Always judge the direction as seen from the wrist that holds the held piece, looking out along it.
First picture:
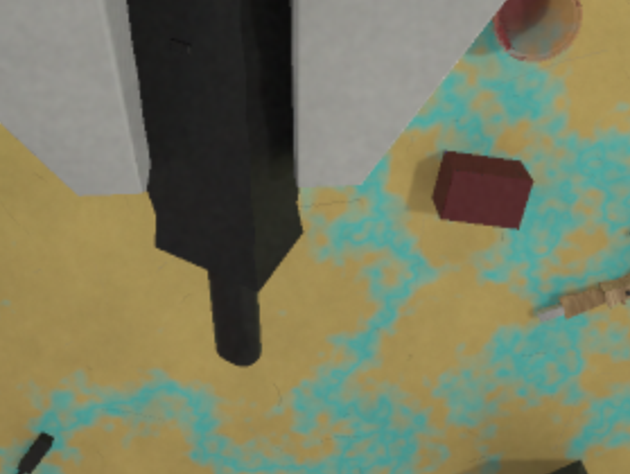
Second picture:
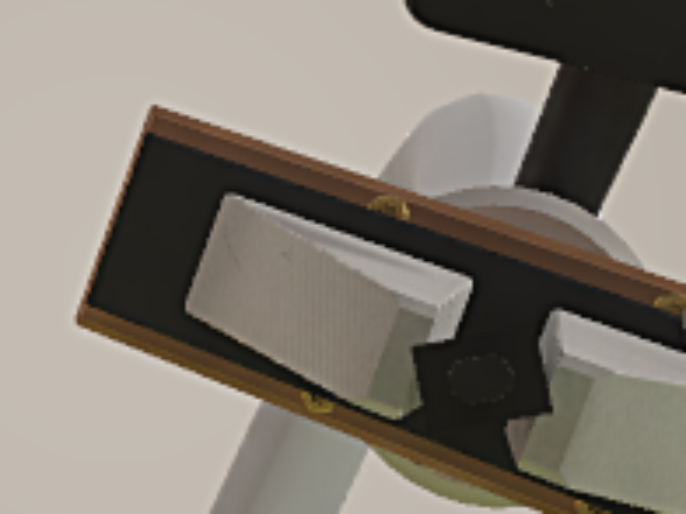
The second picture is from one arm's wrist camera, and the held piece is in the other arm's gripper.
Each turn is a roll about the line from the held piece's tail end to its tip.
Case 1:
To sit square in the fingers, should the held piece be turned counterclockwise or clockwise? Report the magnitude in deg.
31° counterclockwise
